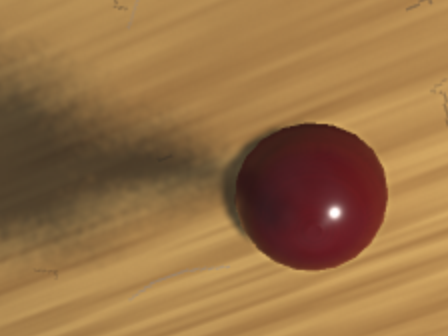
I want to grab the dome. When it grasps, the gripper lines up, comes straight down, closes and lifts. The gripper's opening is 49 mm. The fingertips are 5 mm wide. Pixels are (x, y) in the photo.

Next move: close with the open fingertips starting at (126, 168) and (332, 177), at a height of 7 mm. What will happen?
A finger hits the dome on the way in.
